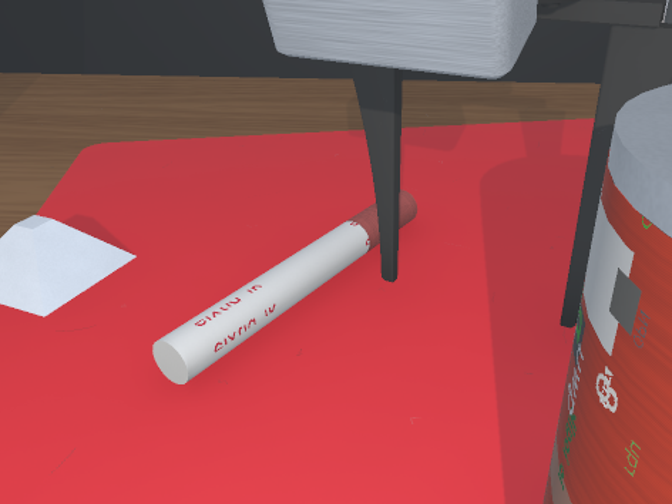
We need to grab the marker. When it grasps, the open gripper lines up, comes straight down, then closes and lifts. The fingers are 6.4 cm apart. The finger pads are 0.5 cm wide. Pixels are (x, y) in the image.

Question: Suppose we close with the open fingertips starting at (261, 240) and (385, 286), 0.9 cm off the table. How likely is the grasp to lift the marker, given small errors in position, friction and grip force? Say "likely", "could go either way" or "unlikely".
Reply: likely
